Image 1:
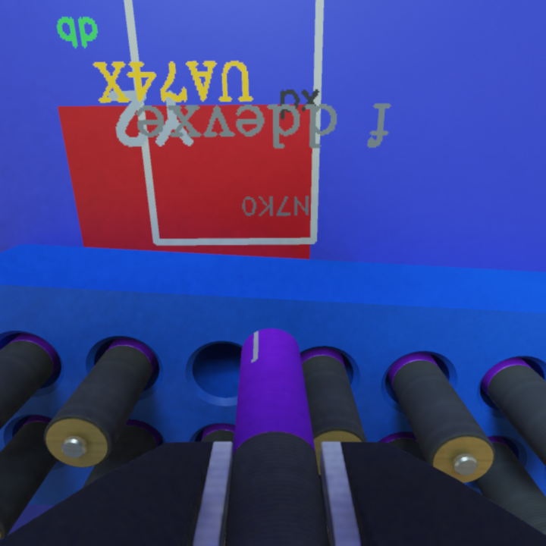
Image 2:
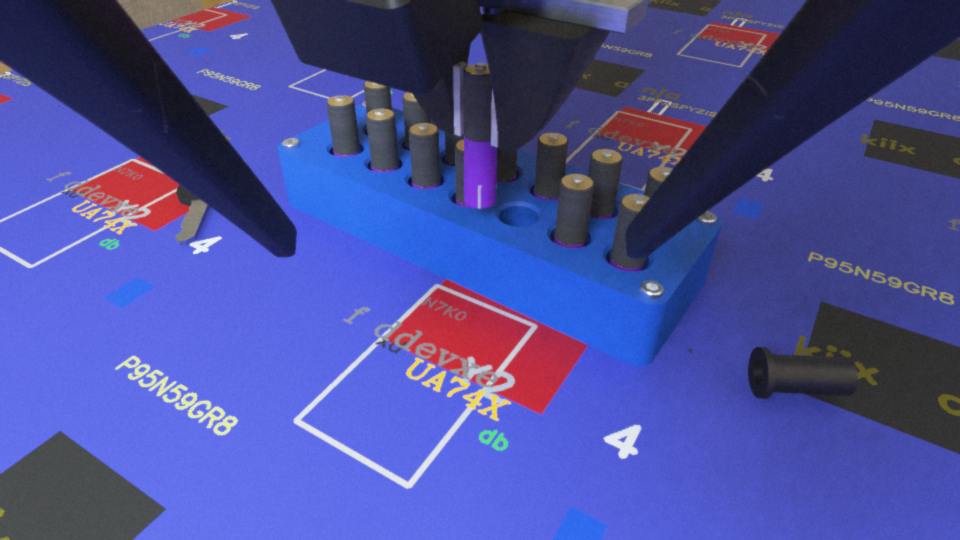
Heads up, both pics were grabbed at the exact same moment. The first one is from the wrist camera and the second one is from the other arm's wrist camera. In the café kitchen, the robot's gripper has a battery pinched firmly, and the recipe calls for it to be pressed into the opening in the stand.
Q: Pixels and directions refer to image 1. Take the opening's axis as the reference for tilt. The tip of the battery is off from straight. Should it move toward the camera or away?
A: away
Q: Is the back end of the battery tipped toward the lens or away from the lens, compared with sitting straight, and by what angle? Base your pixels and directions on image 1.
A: Away from the lens, 3°
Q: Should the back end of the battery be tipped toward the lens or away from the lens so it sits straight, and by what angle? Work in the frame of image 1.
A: Toward the lens, 3°
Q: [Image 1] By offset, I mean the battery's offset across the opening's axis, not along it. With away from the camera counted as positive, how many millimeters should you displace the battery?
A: 10.7 mm
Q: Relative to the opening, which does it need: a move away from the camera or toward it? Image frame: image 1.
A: away
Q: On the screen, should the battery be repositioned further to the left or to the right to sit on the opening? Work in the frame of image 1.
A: It should be repositioned further to the left.
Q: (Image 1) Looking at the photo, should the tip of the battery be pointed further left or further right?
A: It should be pointed further right.
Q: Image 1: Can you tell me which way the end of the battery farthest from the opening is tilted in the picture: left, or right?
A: Right
